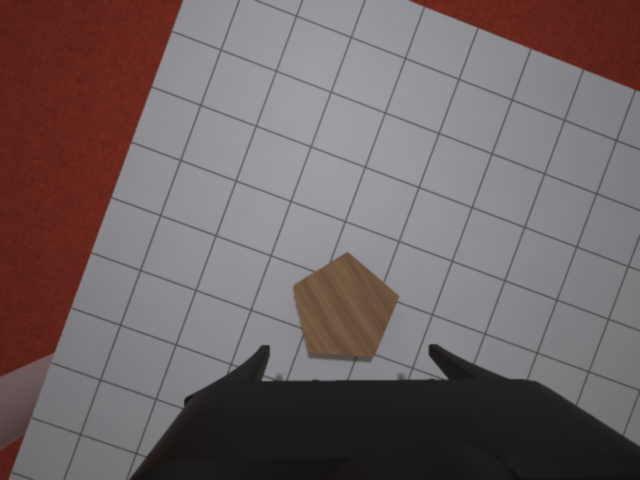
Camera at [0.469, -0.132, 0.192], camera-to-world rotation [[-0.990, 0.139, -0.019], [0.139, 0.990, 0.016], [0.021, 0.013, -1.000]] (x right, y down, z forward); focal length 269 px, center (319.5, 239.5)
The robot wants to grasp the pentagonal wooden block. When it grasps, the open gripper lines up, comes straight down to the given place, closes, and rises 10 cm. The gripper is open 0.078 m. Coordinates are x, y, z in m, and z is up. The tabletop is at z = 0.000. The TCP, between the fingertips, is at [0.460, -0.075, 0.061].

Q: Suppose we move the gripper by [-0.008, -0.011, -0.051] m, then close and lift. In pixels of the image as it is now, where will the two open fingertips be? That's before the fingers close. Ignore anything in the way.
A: [292, 301] and [406, 301]

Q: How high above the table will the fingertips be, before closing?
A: 0.009 m

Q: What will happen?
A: It's held firmly, and lifts cleanly.
